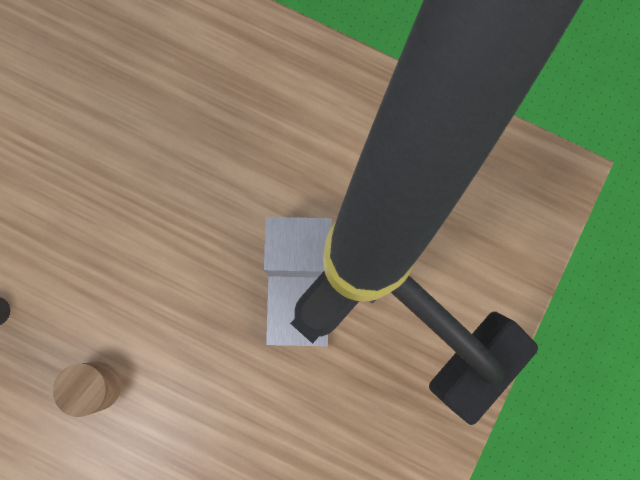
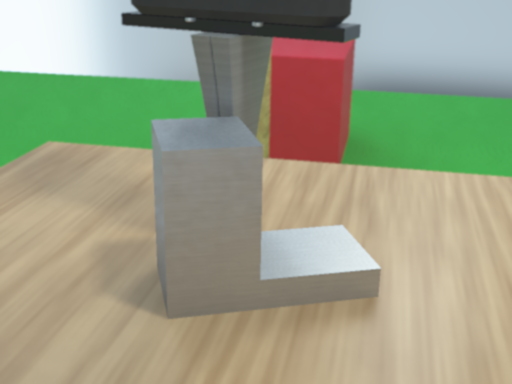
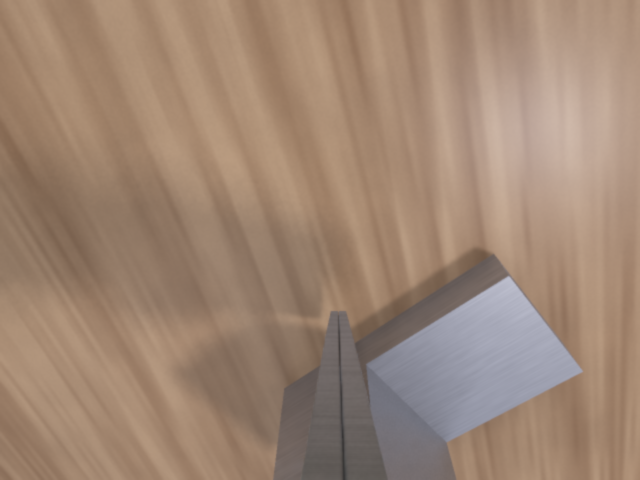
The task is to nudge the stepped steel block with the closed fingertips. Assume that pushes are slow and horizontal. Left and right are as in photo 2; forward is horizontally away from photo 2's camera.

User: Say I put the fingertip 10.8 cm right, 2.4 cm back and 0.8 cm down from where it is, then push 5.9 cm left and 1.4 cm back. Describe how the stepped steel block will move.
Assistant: It slides along with almost no turn.
